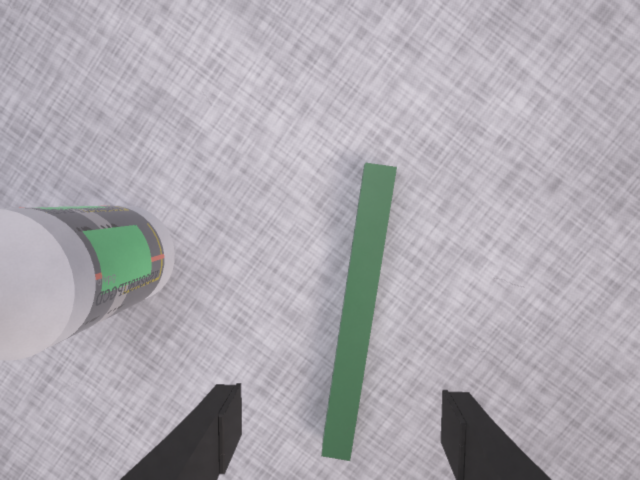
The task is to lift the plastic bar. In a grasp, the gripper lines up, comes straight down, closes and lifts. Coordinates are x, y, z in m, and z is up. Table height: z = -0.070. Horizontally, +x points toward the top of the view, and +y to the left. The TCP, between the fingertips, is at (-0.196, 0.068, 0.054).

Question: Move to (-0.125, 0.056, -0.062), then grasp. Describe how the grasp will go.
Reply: It's held firmly, and lifts cleanly.

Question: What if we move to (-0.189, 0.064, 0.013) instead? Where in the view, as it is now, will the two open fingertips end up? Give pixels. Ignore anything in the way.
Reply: (276, 341) and (428, 345)
